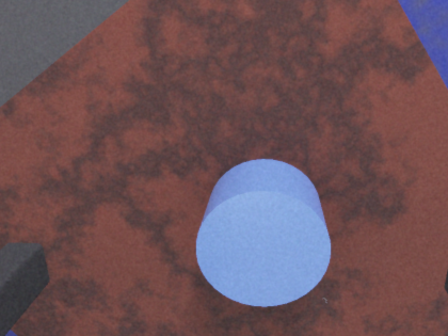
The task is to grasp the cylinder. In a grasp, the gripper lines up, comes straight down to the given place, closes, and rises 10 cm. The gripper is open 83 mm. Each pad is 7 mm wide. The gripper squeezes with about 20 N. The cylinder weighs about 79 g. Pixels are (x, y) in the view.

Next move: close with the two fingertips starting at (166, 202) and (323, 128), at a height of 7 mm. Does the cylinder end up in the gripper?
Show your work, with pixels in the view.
Way in: clear.
The fingers overlap it by 28 mm from their tips.
They meet a corner or a slope.
That's too steep for friction to hold.
Answer: No.
